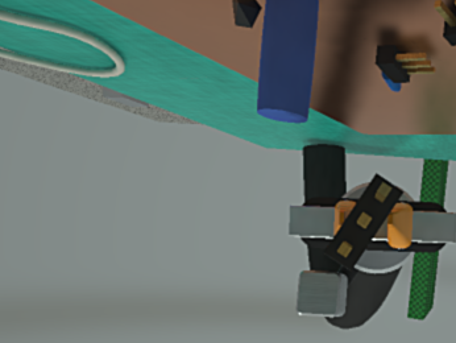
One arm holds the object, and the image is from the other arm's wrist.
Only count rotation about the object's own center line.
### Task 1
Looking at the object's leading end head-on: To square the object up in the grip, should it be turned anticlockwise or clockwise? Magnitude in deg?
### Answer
31° anticlockwise

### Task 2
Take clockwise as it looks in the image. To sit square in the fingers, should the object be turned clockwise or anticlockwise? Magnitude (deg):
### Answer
31° anticlockwise

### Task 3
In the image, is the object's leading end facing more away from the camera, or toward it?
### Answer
toward

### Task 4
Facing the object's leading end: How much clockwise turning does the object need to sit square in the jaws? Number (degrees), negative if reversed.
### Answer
-31
